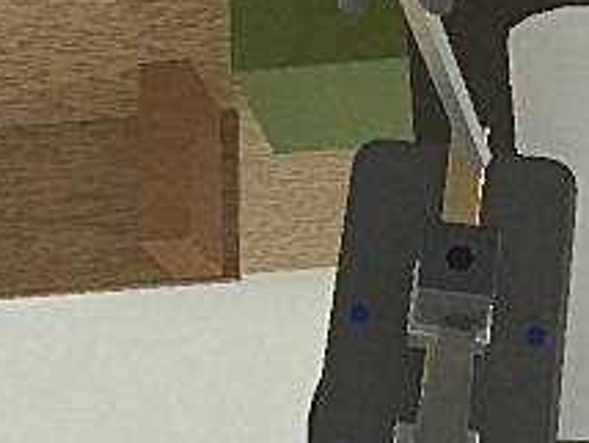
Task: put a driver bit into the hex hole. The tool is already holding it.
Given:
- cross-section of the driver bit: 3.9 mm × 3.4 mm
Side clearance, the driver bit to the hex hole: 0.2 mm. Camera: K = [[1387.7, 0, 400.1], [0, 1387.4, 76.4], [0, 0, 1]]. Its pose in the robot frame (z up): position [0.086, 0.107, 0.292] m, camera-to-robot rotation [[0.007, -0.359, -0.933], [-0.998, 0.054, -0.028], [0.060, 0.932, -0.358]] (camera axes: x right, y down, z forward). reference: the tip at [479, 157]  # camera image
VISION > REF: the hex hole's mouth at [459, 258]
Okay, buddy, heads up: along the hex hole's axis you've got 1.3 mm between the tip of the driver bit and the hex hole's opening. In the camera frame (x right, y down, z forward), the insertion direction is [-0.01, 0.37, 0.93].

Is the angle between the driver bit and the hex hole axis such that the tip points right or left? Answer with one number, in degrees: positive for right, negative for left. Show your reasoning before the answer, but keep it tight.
Tip at [479, 157]
50 mm back along its center line: [423, 18]
If it were straight, that would be at [503, 24]
The difference has a component of 80.3 px left
At about 8.43 px/mm, that's 80.3 / 8.43 = 9.5 mm
Its rear end leans asin(9.5 / 50) = 11° that way, so its tip points right
Answer: 11
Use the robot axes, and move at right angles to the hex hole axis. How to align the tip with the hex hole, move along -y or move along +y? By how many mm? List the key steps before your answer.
Move right ≈ -0.1 mm, along [0.00, -0.97, 0.25]
Move to the far side ≈ -15.6 mm, along [-0.01, -0.25, -0.97]
y: -0.1 × -0.97 + -15.6 × -0.25 = 4.0 mm
Answer: +y, 4.0 mm
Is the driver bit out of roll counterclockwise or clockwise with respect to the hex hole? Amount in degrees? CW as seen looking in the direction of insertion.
counterclockwise, 5°
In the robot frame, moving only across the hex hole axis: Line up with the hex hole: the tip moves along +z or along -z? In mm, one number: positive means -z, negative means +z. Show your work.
Move right ≈ -0.1 mm, along [0.00, -0.97, 0.25]
Move to the far side ≈ -15.6 mm, along [-0.01, -0.25, -0.97]
z: -0.1 × 0.25 + -15.6 × -0.97 = 15.1 mm
Answer: -15.1
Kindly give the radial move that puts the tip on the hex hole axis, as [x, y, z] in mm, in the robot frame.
[0.2, 4.0, 15.0]
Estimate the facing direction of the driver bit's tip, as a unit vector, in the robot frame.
[-0.98, -0.19, 0.04]
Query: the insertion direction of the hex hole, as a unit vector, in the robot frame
[-1.00, 0.00, 0.01]
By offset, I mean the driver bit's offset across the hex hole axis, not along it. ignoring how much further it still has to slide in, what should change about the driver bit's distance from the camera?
make it closer
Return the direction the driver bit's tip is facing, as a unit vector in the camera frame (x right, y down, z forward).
[0.18, 0.38, 0.90]
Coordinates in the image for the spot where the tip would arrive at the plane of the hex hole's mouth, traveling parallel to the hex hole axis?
[478, 160]
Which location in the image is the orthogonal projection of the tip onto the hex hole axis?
[460, 256]
